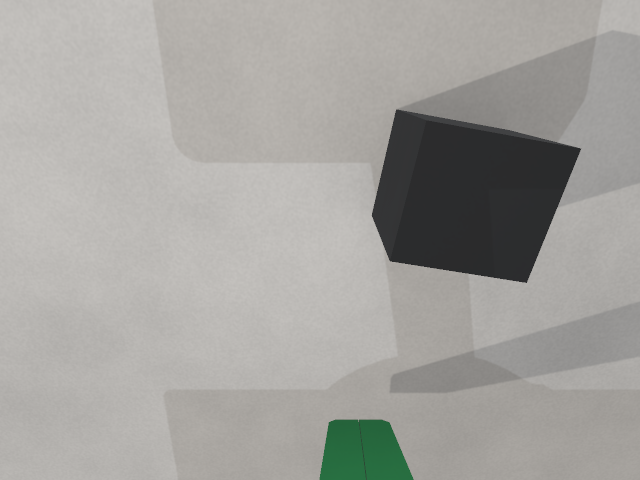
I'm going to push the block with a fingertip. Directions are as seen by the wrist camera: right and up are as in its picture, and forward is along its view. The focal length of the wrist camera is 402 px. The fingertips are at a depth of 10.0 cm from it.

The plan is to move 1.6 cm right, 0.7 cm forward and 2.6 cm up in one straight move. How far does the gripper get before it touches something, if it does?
About 1.9 cm
